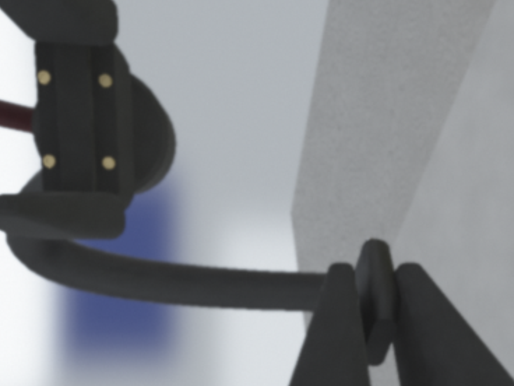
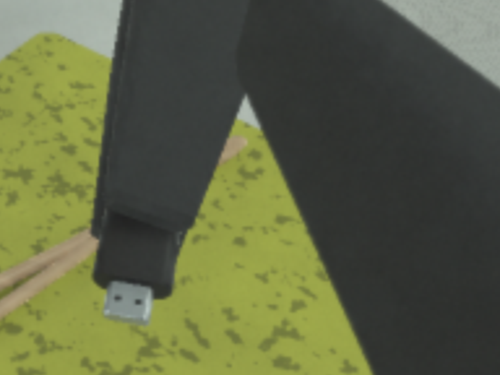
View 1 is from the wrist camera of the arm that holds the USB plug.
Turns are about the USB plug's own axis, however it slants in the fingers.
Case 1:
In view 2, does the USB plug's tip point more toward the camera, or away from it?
toward
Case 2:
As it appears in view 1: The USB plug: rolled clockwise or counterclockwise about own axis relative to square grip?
clockwise
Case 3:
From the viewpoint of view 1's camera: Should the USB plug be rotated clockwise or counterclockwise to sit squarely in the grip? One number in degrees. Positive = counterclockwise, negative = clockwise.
+14
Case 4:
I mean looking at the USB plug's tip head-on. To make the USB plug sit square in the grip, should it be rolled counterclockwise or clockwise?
clockwise
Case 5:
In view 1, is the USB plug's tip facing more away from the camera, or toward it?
away
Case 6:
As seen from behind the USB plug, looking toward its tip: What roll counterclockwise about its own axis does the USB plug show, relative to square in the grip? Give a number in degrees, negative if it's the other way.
-14
